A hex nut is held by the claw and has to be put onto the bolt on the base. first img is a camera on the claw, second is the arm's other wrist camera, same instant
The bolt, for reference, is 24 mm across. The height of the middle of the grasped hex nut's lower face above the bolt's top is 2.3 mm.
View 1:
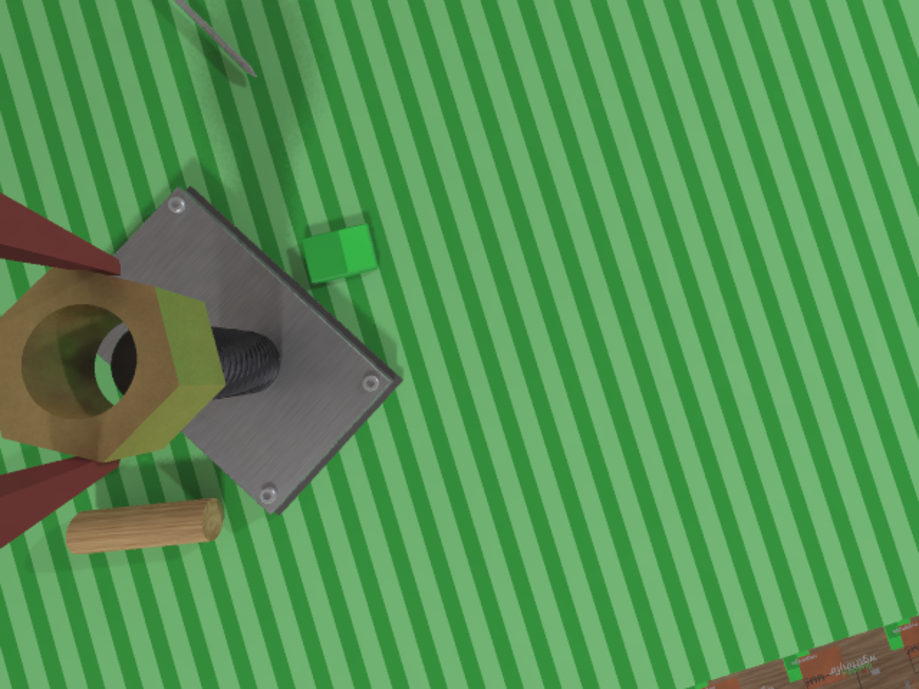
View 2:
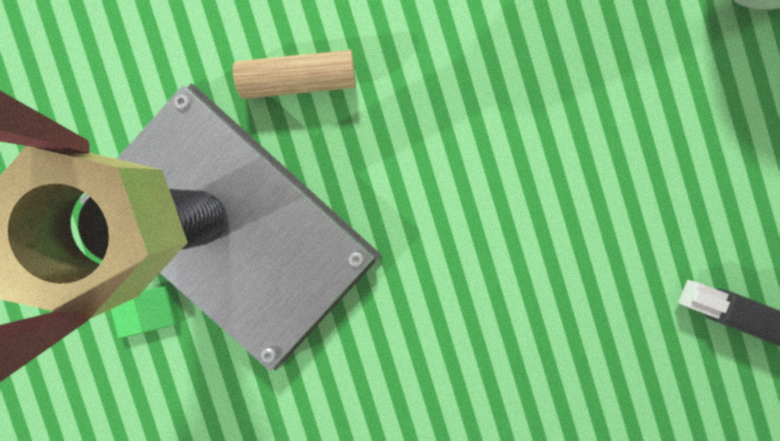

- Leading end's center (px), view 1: (142, 364)
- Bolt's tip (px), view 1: (152, 364)
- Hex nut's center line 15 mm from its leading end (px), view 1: (98, 362)
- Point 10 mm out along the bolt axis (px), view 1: (126, 365)
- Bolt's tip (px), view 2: (114, 224)
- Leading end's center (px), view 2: (113, 225)
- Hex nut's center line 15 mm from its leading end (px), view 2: (74, 231)
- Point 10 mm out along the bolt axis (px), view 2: (90, 226)
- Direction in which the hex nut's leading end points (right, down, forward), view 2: [0.00, -0.08, 1.00]
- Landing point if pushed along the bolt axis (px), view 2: (118, 224)
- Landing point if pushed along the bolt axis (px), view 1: (148, 364)
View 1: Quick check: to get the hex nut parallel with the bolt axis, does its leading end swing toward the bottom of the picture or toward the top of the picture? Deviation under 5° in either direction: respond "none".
none
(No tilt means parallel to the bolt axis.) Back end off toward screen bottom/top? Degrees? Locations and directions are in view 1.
Toward screen top, 3°
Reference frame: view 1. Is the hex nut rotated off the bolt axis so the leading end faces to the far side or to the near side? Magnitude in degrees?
0°
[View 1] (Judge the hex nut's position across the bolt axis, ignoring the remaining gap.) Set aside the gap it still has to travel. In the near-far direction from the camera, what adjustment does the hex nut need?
Move it nearer the camera.
